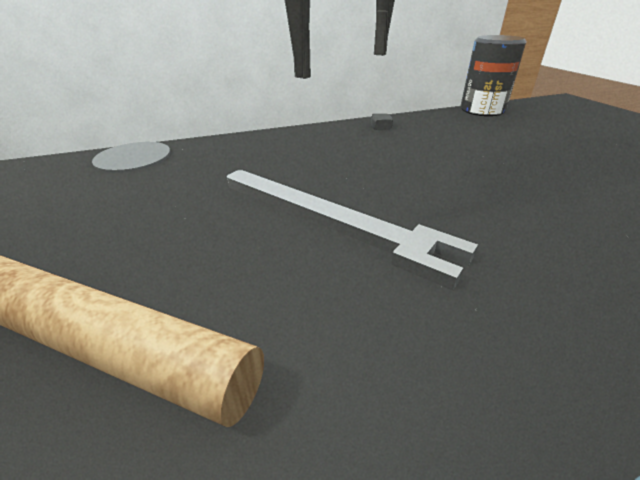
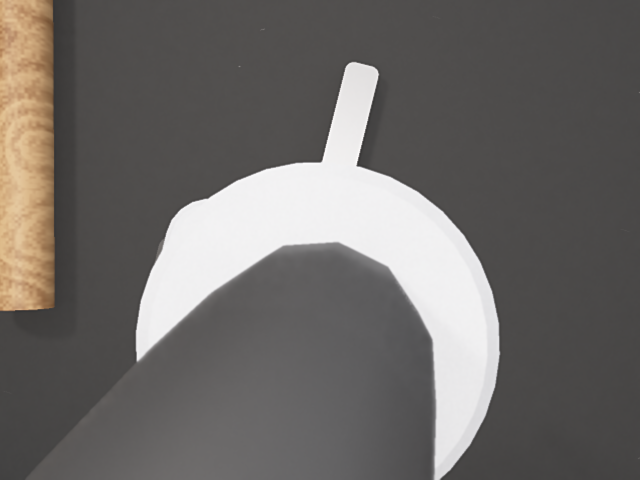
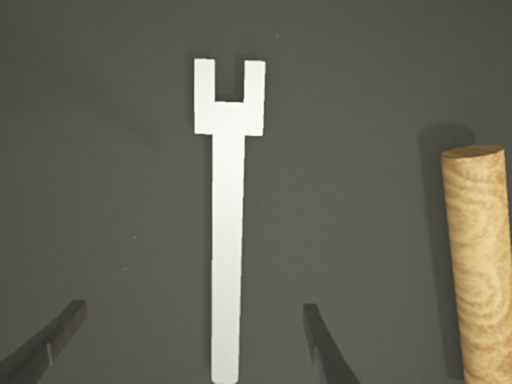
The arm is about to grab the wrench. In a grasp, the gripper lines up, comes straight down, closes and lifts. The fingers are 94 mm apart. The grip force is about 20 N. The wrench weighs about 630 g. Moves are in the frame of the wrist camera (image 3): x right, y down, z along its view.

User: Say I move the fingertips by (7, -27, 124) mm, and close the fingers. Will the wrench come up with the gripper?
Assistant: Yes

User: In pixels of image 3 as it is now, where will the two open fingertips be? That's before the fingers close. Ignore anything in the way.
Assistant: (169, 222) and (291, 225)

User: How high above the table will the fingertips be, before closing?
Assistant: 6 mm
